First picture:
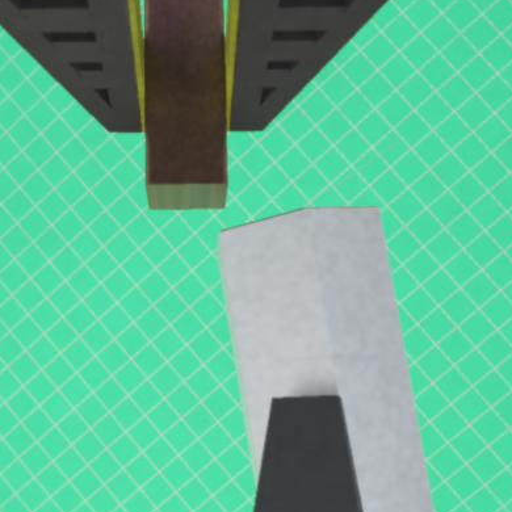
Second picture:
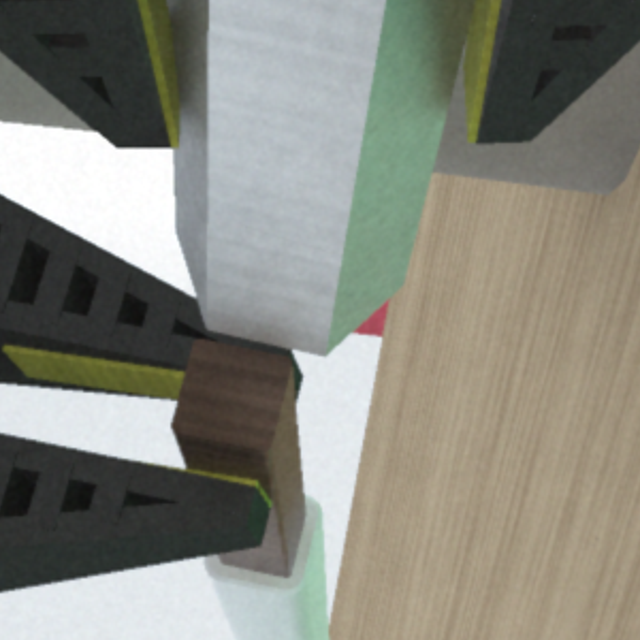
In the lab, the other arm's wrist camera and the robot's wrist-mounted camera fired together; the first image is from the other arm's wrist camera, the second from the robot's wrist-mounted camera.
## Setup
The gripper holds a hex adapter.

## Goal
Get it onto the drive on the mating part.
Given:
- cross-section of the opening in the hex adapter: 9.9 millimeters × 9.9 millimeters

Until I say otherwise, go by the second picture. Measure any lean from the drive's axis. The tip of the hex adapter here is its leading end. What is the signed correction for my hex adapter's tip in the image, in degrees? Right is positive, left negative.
6.6°
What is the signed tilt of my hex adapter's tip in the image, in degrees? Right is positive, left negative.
-6.6°
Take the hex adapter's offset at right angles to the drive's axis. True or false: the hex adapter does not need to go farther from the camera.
True
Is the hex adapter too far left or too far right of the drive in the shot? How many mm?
Right, 7.0 mm
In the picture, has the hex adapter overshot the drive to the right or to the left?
It has overshot to the right.
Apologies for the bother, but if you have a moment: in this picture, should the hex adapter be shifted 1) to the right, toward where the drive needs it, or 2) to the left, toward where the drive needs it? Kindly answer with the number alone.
2
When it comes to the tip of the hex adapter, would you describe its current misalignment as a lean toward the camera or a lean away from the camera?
Toward
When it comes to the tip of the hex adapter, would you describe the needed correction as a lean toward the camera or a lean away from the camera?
Away
